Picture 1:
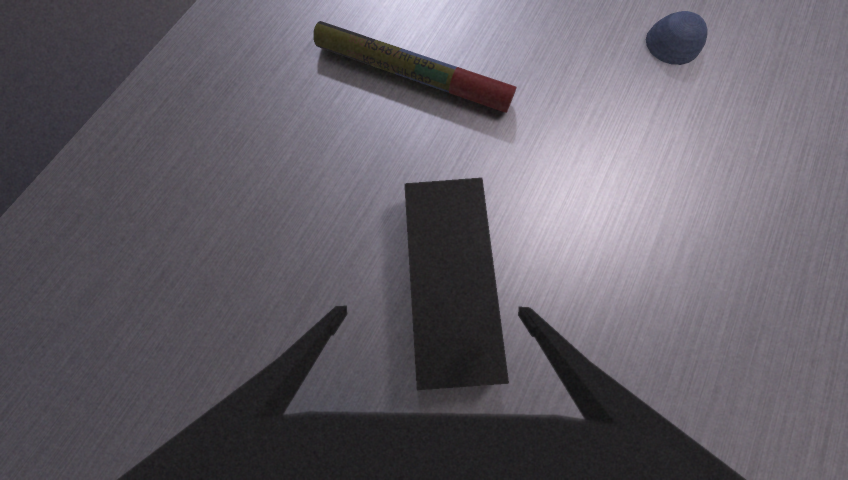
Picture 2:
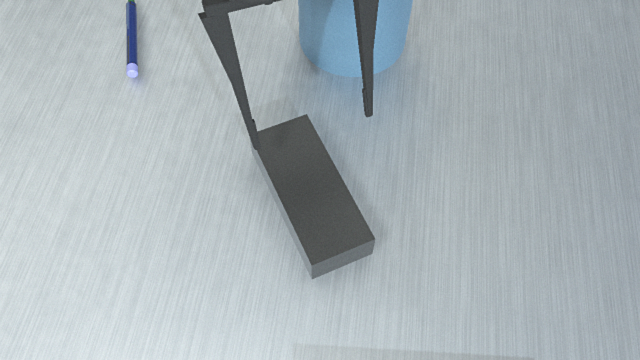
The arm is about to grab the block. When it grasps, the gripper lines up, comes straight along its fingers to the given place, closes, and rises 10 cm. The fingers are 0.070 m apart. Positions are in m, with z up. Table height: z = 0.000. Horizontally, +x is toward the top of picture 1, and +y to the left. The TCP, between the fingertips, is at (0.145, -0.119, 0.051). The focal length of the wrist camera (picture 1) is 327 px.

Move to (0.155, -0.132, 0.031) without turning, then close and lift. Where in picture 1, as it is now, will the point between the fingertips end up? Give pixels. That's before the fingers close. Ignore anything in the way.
(460, 290)

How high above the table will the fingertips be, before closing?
0.031 m

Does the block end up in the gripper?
No.
